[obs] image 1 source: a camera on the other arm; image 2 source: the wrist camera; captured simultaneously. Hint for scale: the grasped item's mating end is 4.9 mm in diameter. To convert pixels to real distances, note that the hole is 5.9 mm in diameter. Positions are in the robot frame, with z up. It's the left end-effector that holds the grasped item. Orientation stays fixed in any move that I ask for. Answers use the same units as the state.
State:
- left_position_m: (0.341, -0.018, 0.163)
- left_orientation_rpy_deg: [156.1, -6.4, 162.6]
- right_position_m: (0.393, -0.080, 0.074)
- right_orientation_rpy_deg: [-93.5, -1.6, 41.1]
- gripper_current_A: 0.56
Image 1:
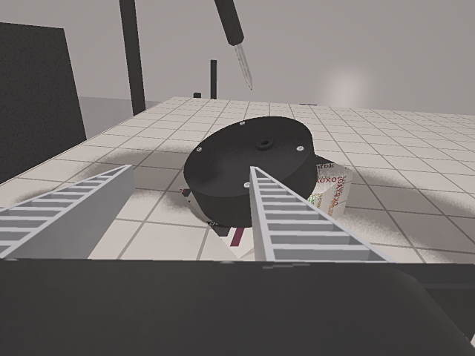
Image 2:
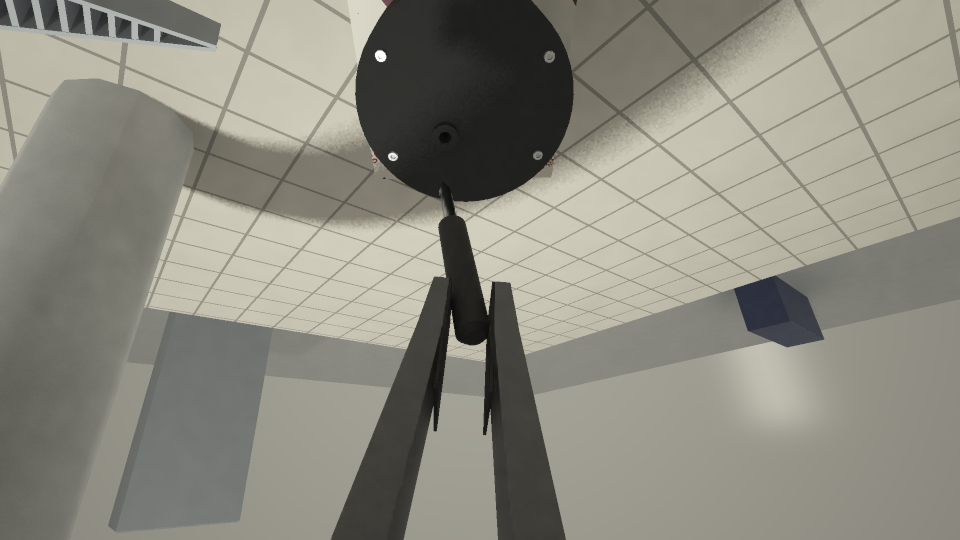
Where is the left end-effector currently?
(0.341, -0.018, 0.163)
